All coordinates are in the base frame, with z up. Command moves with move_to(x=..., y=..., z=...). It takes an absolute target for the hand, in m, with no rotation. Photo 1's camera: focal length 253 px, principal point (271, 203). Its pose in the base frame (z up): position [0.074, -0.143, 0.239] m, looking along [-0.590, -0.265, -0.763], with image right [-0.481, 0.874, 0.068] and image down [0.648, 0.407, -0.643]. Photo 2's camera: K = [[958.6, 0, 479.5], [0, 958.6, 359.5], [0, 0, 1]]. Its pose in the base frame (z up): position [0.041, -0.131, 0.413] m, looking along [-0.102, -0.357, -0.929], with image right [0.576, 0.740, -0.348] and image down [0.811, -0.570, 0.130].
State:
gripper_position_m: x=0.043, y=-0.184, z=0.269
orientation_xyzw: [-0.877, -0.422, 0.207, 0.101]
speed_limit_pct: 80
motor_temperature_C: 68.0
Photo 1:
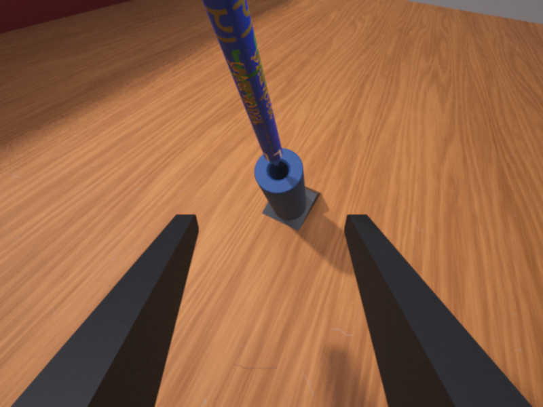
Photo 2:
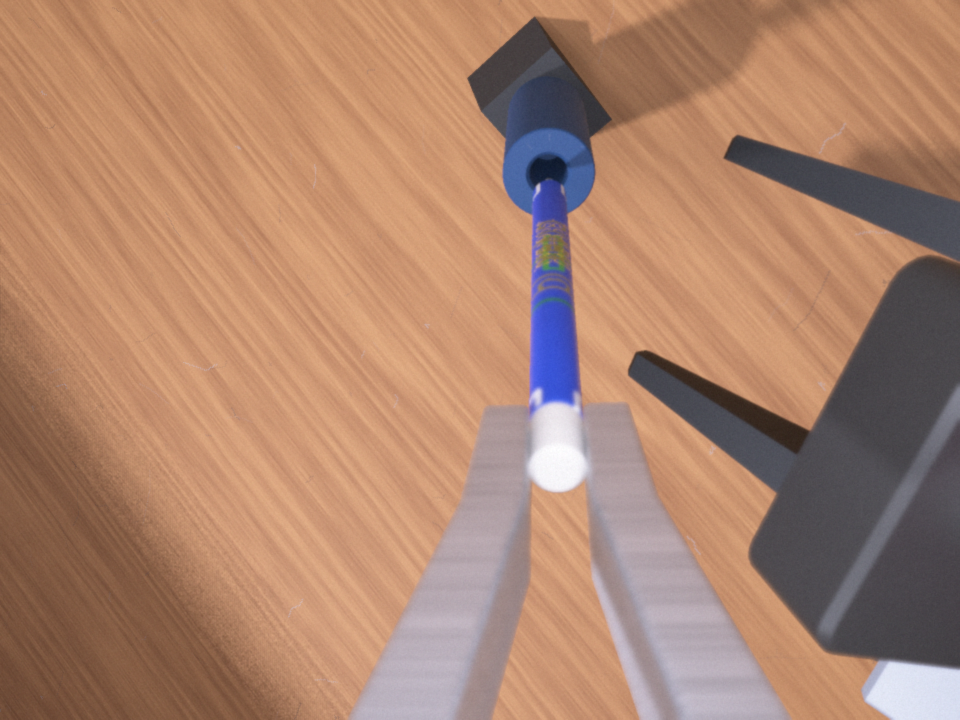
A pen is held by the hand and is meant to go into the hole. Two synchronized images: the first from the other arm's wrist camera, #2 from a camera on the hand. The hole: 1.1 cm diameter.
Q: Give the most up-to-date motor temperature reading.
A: 68.0 C
